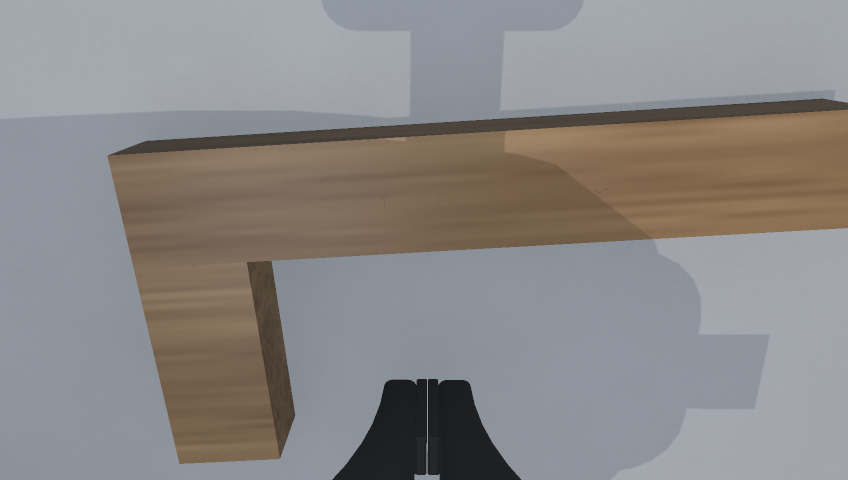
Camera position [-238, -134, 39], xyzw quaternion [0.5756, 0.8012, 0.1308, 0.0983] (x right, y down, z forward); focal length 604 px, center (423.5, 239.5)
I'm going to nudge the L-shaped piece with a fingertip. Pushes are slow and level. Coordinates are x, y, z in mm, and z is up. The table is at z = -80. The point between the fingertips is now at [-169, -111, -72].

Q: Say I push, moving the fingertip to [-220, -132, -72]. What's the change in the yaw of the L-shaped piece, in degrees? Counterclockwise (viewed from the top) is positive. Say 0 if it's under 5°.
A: 0

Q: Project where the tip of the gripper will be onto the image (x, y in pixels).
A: [407, 134]

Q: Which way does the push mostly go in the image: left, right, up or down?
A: up

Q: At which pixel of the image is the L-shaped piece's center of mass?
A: [414, 227]
